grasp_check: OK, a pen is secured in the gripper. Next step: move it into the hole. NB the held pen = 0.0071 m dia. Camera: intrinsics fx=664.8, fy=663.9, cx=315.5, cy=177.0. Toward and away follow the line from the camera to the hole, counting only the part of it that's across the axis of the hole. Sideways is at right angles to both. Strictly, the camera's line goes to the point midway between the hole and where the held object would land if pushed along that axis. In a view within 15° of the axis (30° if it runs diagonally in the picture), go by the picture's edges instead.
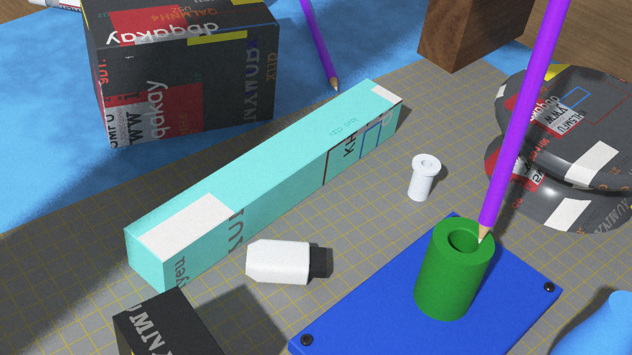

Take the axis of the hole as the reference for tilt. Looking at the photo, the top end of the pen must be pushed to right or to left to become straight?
right

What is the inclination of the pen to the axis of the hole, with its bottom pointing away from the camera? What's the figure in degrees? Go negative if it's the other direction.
-11
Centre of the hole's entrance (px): (463, 240)
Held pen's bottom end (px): (479, 242)
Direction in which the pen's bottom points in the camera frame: [-0.13, 0.84, 0.53]
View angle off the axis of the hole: 44°
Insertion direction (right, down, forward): [-0.10, 0.72, 0.69]
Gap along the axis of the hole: 0 mm
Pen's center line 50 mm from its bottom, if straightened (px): (514, 158)
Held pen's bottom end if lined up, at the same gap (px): (463, 239)
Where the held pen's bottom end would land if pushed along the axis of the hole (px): (479, 243)
